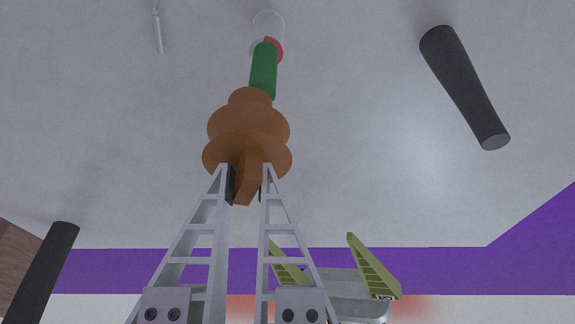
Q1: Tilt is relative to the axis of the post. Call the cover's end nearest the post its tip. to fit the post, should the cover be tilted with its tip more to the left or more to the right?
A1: right
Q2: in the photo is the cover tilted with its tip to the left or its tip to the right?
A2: left
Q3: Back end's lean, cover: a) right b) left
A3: a
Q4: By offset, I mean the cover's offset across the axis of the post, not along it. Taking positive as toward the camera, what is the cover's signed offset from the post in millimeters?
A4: -1 mm
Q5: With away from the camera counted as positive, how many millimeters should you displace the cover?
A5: -1 mm
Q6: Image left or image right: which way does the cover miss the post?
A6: Image left
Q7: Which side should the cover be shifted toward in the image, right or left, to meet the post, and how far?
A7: Right, 6 mm
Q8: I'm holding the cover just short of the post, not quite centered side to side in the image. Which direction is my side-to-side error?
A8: Leftward.
